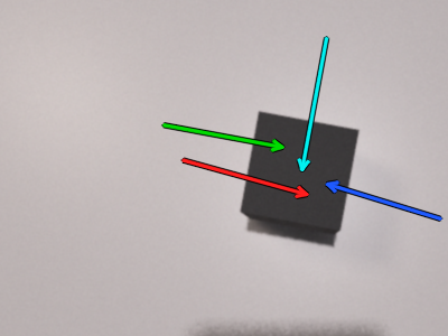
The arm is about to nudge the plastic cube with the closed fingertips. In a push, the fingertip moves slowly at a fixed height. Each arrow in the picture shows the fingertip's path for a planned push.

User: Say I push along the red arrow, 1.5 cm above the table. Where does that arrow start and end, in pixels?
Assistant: From [183, 160] to [306, 194]

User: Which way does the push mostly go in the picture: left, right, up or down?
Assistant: right

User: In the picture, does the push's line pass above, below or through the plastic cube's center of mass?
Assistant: Below it

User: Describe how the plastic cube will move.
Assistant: It slides, and turns counterclockwise by about 40° (seen from above).
